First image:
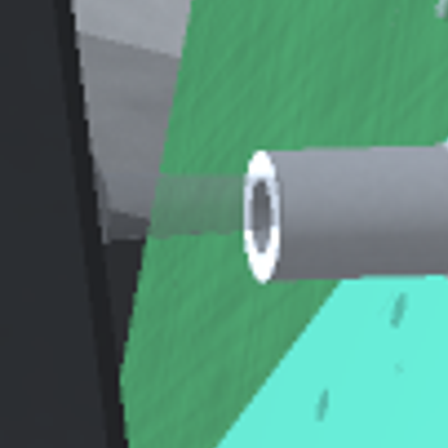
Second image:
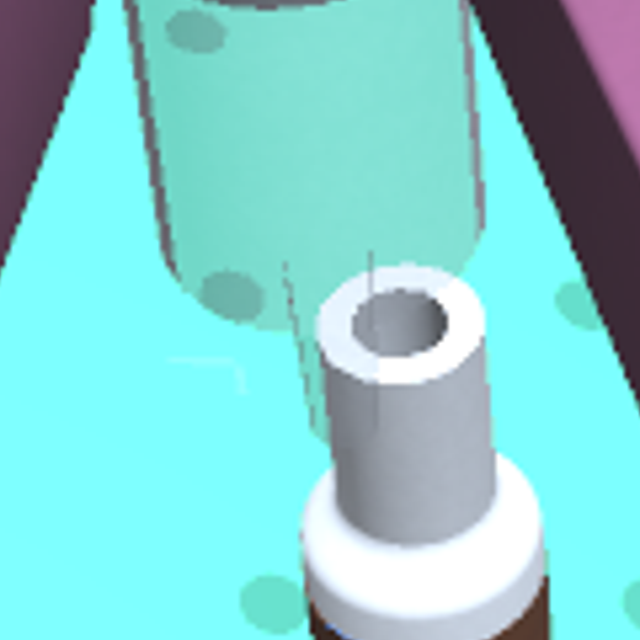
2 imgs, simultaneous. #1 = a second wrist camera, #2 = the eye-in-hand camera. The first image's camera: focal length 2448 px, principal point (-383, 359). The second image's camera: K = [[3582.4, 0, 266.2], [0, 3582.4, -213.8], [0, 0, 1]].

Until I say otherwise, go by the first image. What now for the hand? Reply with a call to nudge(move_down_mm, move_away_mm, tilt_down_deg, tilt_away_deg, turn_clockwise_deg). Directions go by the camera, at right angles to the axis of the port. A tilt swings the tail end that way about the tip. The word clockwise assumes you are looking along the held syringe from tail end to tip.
nudge(1.1, 9.7, 0, 0, 0)
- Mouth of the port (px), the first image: (261, 216)
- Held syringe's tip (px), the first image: (277, 201)
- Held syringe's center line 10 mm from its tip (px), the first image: (136, 206)
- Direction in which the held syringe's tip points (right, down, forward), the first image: [1.00, -0.03, 0.01]
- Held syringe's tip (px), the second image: (345, 423)
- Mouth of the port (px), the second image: (400, 323)
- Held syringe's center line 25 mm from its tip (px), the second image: (306, 82)
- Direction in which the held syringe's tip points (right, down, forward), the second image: [0.09, 0.81, 0.58]
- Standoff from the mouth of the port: 1.6 mm
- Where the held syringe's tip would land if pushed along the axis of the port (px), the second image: (347, 443)
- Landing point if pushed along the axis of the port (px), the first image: (299, 200)
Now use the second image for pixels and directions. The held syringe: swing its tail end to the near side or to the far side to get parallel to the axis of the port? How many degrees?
0°
